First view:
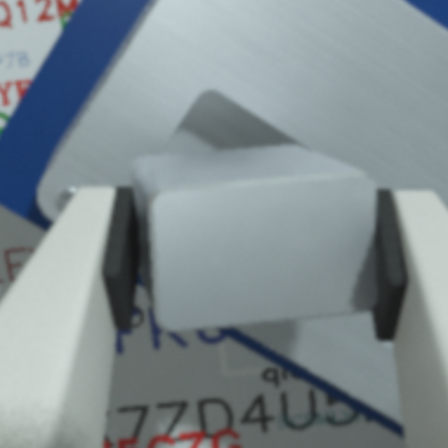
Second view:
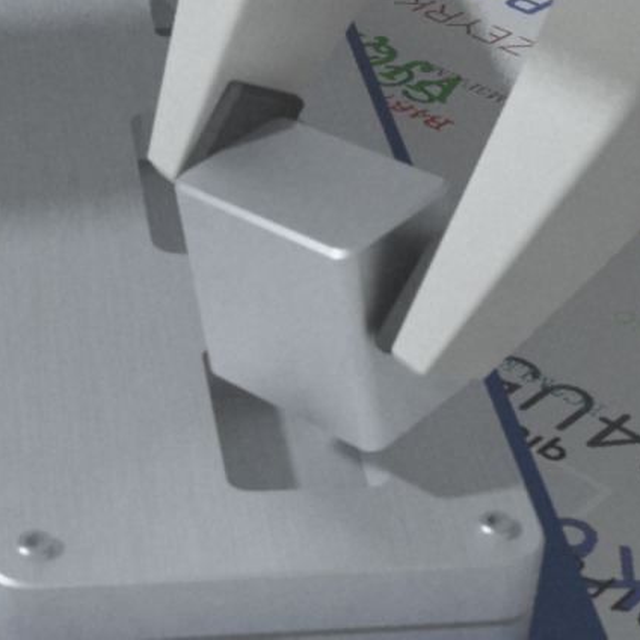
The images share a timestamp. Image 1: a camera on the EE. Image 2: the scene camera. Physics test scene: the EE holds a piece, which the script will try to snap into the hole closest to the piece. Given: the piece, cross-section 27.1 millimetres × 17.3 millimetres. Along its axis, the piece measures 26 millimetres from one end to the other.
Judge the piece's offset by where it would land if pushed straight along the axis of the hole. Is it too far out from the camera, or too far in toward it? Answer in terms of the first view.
Too far out from the camera, 0.8 mm.
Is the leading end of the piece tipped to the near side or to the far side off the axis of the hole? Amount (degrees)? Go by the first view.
far side, 9 degrees
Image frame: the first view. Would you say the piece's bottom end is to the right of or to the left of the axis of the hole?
left
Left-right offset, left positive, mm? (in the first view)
5.3 mm
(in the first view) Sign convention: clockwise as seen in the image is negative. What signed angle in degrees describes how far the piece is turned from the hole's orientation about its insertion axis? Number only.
36
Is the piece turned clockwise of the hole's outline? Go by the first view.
No.
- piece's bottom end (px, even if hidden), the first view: [220, 205]
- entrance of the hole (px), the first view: [247, 175]
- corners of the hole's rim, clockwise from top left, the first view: [206, 83], [351, 175], [284, 261], [143, 175]
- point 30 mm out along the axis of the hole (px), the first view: [277, 263]
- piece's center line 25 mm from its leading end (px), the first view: [265, 250]
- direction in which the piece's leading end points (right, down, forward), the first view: [-0.10, -0.09, 0.99]
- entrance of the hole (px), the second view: [292, 413]
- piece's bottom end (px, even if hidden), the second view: [340, 374]
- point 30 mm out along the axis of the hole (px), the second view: [315, 188]
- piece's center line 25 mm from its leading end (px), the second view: [310, 188]
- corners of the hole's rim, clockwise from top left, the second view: [199, 345], [348, 342], [392, 486], [228, 492]
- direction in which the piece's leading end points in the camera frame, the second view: [0.12, 0.87, 0.49]
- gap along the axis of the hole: 7.3 mm
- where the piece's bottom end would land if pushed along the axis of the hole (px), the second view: [334, 427]
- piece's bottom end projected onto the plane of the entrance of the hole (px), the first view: [216, 188]
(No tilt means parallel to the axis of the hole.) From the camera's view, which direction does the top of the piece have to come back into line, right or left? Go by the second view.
Right
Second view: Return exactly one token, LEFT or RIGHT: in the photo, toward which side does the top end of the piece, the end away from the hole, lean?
LEFT
